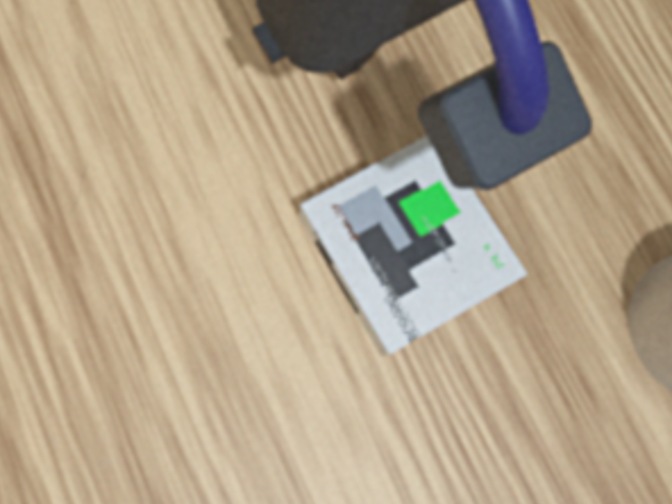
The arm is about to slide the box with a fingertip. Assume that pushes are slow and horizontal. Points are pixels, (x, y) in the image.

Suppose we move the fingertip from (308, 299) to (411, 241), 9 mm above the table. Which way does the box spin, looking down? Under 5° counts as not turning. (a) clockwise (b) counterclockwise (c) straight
c
